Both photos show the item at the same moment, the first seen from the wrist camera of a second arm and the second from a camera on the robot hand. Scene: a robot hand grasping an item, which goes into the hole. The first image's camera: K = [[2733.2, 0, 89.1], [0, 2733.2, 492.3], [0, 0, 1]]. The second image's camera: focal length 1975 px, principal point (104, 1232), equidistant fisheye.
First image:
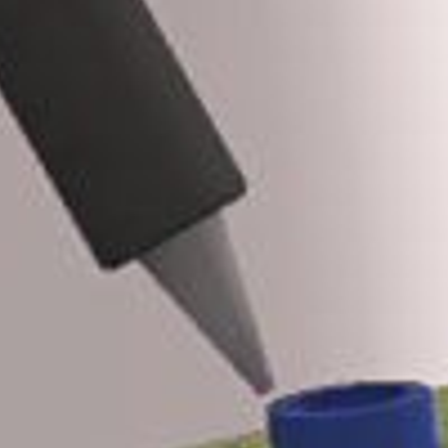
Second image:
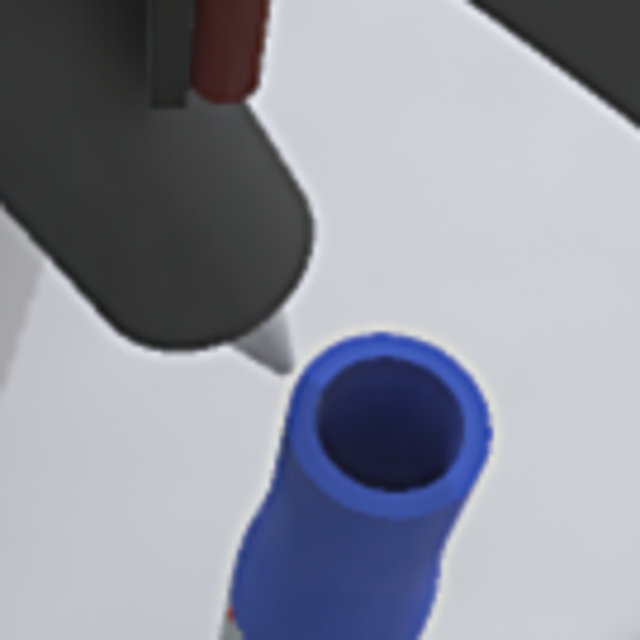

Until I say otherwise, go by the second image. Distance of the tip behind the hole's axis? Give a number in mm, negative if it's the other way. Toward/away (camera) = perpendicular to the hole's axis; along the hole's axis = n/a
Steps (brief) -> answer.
The second image: tip at (284, 365), hole at (390, 423)
The first image: tip at (267, 392), hole at (348, 397)
Let g be the gap along the axis, d the offset away from the second image's camera, and s the offset to the right in the second image
s ≈ -10.0 mm
In the second image it looks 1.8 mm out along the axis: 0.42 g + 0.9 d + 0.06 s = 1.8
In the first image it looks 1.6 mm out along the axis: 0.98 g + 0.17 d - 0.07 s = 1.6
Solving: g = 0.5 mm, d = 2.4 mm
Answer: 2.4
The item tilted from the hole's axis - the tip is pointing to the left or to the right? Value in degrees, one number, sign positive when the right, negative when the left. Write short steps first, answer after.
Tip at (284, 365)
50 mm back along its center line: (37, 39)
If it were straight, that would be at (351, 41)
The difference has a component of 308.9 px to the left
At about 15.83 px/mm, that's 308.9 / 15.83 = 19.5 mm
Its rear end leans asin(19.5 / 50) = 23° that way, so its tip points to the right
Answer: 23
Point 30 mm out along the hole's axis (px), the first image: (315, 115)
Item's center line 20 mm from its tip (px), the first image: (176, 231)
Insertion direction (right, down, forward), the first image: [0.13, 0.97, 0.21]
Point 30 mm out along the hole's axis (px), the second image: (447, 262)
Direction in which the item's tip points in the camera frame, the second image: [0.39, 0.05, 0.92]
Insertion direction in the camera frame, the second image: [0.00, 0.00, 1.00]
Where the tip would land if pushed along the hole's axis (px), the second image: (283, 367)
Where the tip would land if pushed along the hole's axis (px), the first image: (268, 397)
